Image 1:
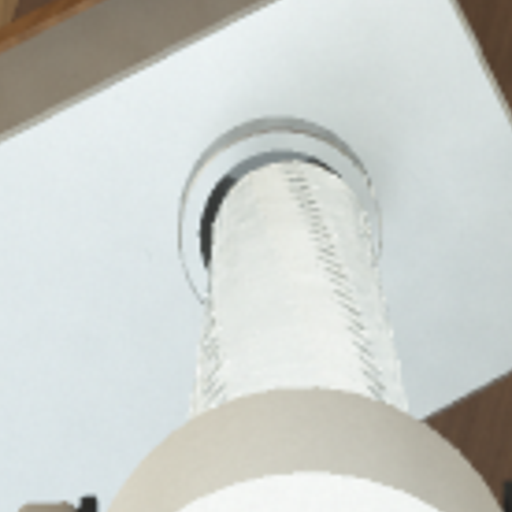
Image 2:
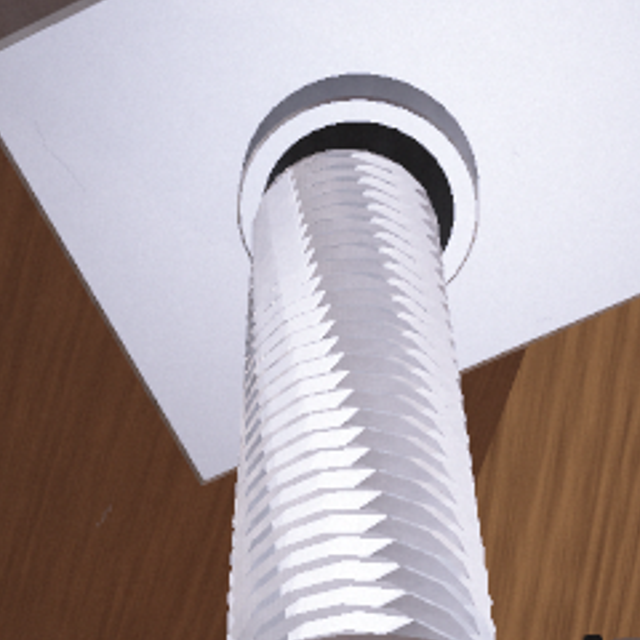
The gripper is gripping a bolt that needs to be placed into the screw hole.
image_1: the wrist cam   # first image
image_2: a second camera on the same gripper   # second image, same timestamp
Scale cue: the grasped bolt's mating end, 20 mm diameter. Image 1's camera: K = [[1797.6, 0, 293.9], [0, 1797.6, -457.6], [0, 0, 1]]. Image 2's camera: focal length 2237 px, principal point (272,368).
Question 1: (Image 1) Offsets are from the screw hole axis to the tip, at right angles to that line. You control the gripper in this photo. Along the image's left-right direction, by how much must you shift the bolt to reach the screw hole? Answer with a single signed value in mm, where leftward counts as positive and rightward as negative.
+1.2 mm
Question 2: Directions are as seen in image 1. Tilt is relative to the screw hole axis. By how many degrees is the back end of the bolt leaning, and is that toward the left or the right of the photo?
3°, toward the left.
